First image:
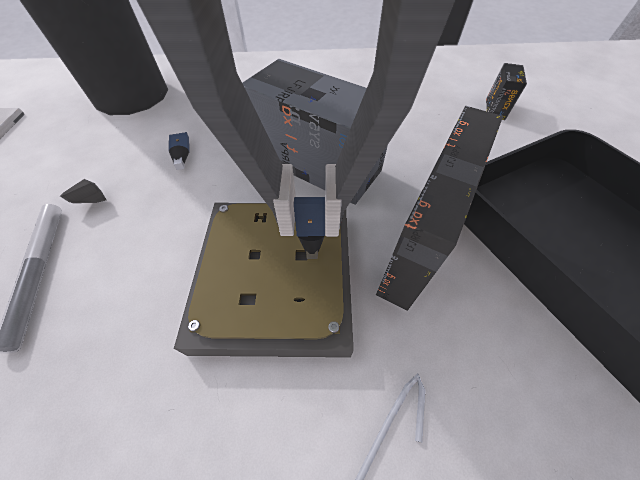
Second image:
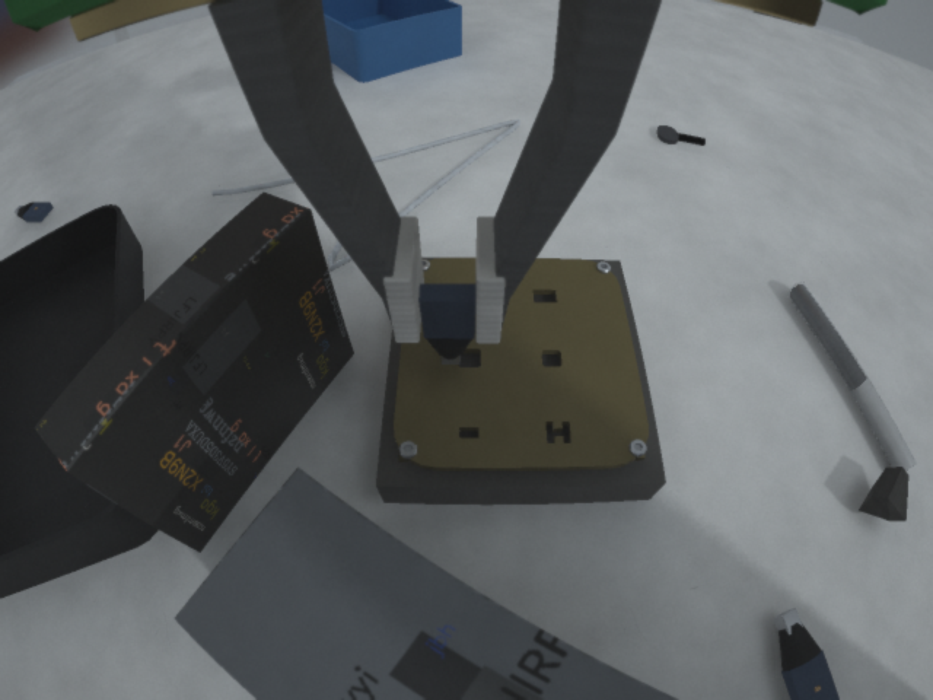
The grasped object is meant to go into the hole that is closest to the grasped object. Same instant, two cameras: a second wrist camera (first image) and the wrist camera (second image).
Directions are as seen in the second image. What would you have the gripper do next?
Swing the grasped object's tail end 10° away from the camera, pivoting on its tip. Move the grasped object 7 mm right and 1 mm toward the camera. Then guide it straight in.
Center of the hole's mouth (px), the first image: (301, 255)
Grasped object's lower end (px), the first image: (312, 254)
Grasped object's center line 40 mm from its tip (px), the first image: (309, 204)
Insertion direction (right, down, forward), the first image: [0.00, 0.55, 0.83]
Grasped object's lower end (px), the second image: (450, 355)
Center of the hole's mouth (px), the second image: (469, 357)
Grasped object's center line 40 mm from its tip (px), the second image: (447, 296)
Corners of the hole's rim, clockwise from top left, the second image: (459, 348), (480, 349), (480, 367), (458, 367)
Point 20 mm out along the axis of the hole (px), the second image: (469, 322)
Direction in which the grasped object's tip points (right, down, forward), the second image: [-0.01, 0.42, 0.91]
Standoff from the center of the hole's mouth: 1 mm
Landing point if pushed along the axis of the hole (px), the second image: (450, 357)
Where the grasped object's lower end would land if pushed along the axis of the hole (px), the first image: (312, 255)

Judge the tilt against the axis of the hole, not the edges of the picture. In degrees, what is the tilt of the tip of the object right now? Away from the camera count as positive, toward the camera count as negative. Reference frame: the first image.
-10°

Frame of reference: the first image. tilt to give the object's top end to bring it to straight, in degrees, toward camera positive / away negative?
+10°

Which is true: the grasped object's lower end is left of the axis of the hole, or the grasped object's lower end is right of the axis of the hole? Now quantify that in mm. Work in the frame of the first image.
Right, 7 mm

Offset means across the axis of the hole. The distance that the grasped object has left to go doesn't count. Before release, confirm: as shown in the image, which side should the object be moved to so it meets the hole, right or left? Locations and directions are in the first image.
Left

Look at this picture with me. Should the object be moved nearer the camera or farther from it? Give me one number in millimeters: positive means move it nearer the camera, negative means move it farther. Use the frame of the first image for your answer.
-1 mm

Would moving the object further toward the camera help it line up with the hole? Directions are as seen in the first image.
No
